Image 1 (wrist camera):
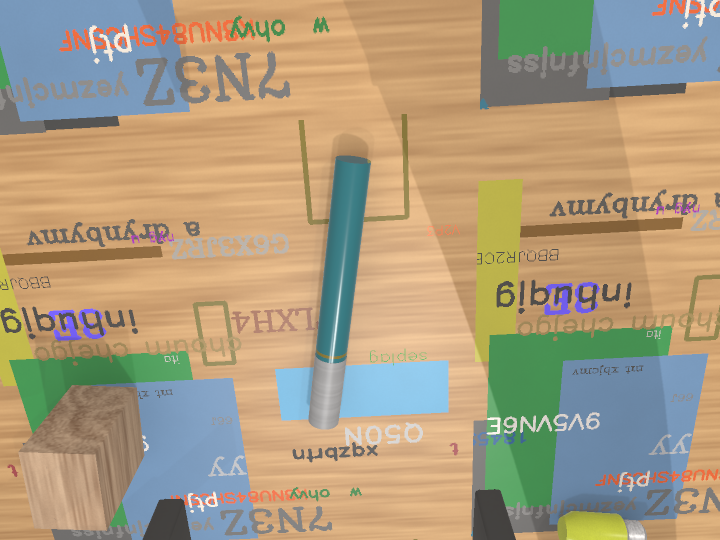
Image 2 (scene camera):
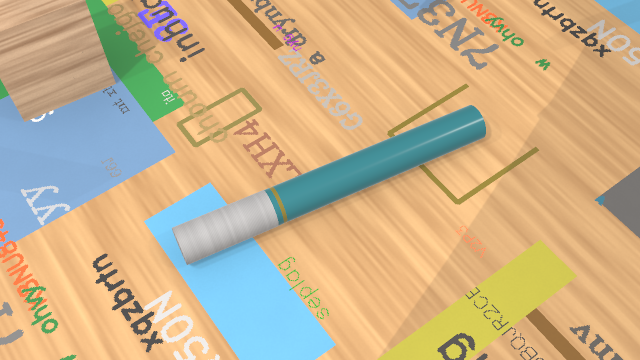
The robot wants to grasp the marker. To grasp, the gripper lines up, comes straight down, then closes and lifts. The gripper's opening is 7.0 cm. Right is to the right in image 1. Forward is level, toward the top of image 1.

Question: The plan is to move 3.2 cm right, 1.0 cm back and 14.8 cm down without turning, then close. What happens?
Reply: A finger hits the marker on the way in.
